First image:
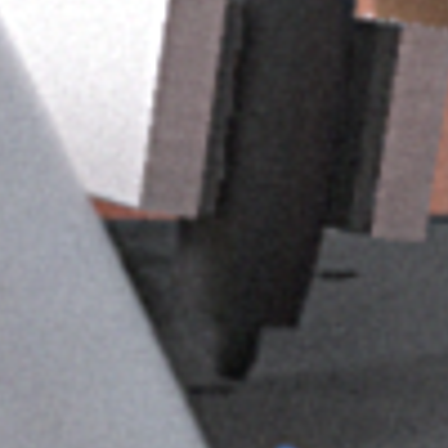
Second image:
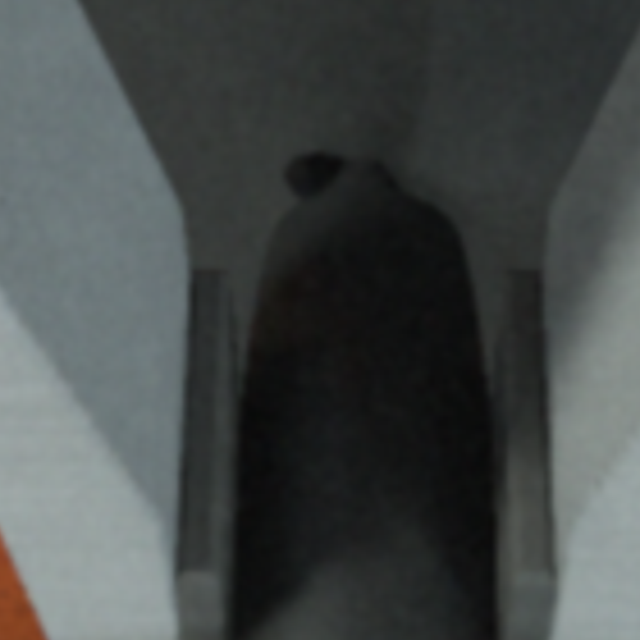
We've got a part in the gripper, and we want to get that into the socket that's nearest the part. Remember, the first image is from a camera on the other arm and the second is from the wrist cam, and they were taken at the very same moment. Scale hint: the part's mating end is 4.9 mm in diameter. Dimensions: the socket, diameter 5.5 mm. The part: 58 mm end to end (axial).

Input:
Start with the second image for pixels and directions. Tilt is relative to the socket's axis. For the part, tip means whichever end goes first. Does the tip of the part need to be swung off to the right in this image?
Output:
Yes.

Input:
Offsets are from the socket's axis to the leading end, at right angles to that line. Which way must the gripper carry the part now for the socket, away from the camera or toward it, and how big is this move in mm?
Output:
Away from the camera, 2.3 mm.

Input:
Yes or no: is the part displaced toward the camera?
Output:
Yes

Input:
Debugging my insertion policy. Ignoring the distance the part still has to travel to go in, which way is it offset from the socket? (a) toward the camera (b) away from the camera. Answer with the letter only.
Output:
a

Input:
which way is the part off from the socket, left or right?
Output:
right

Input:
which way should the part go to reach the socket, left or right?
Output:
left

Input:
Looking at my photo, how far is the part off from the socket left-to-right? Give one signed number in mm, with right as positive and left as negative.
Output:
+2.1 mm
